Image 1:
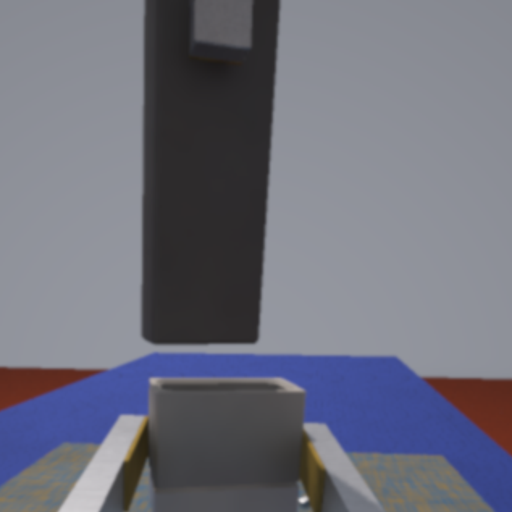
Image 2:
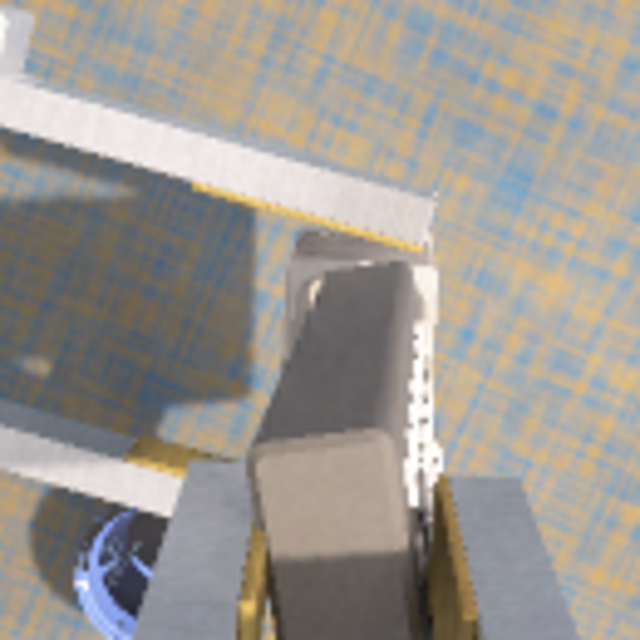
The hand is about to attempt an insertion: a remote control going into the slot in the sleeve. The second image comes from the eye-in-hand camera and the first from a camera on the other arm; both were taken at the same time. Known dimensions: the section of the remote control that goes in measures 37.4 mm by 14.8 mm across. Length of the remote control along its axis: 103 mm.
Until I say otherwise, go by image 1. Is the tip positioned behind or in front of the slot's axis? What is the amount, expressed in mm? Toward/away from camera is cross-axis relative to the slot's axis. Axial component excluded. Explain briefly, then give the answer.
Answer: Image 1: tip at (200, 341), slot at (224, 384)
Image 2: tip at (382, 376), slot at (354, 400)
Let g be the gap along the axis, d the offset away from image 1's camera, and s the offset to the right in image 1
s ≈ -8.5 mm
In image 1 it looks 13.7 mm out along the axis: 0.98 g + 0.17 d = 13.7
In image 2 it looks 4.3 mm across the axis (right is positive): 0.98 d - 0.18 s = 4.3
Solving: g = 13.5 mm, d = 2.8 mm
Answer: 2.8 mm behind
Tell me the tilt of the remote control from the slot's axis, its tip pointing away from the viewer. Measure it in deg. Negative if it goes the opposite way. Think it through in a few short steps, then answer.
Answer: If it were straight, the remote control would be seen about 85° from end-on
It's seen about 83° from end-on
Its rear end leans 85 - 83 = 2° toward the viewer, so its tip points away from the viewer
Answer: 2
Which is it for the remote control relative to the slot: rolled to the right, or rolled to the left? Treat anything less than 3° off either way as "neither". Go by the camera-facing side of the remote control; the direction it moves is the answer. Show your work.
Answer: Across its tip, its midline runs from (149, 342) to (247, 341)
Matched to the slot, that would run from (147, 340) to (251, 342)
So it's rolled about 12° to the right
Answer: right
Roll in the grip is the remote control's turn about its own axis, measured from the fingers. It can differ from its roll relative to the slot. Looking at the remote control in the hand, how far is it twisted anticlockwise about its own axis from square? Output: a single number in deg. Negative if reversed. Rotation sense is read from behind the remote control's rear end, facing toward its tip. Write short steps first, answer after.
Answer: Across its tip, its midline runs from (149, 342) to (247, 341)
Square in the fingers, that would run from (147, 340) to (251, 342)
So it's rolled about 12° anticlockwise
Answer: 12
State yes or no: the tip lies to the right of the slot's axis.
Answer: no
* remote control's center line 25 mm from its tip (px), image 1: (203, 263)
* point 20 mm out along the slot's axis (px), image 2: (351, 431)
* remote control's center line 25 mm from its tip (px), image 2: (376, 416)
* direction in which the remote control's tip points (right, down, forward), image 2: [0.08, -0.26, 0.96]
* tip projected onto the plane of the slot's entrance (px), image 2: (382, 358)
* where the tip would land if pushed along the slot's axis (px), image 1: (199, 381)
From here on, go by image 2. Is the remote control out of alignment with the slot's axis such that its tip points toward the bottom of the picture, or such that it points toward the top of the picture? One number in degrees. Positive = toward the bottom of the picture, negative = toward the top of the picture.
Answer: 0
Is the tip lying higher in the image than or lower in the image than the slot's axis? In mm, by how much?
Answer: 7.5 mm higher
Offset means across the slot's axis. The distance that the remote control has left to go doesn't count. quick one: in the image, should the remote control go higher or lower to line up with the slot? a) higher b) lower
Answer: b
